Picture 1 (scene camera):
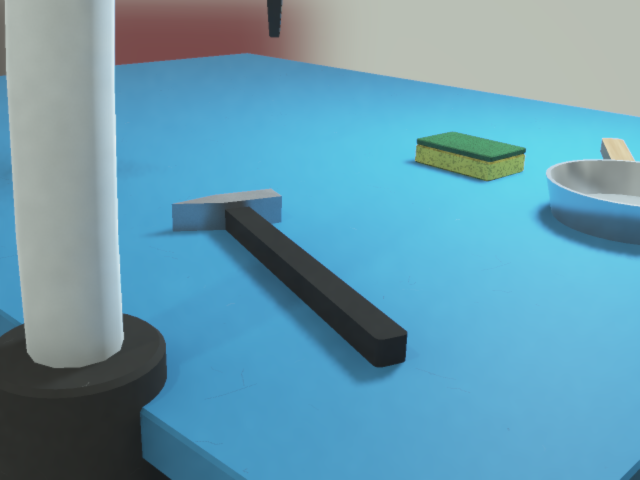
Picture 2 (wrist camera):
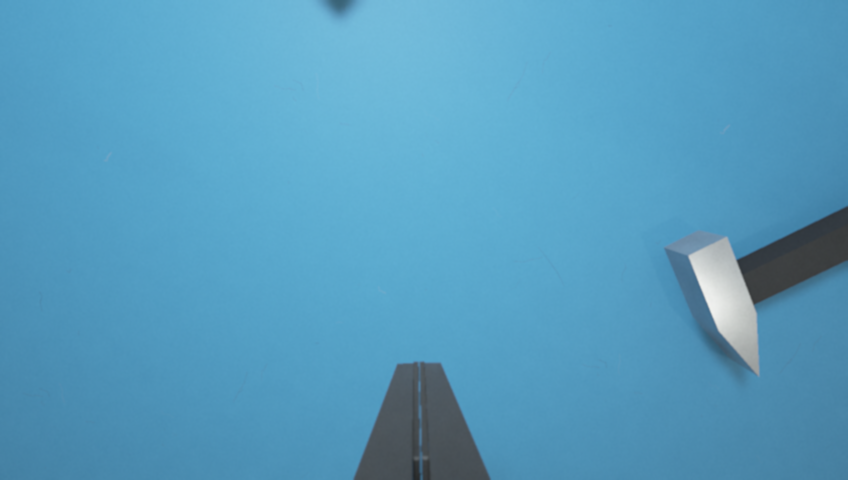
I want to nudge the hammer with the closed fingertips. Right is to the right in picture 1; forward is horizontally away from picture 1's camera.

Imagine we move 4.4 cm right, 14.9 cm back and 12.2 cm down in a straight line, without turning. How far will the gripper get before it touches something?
All the way
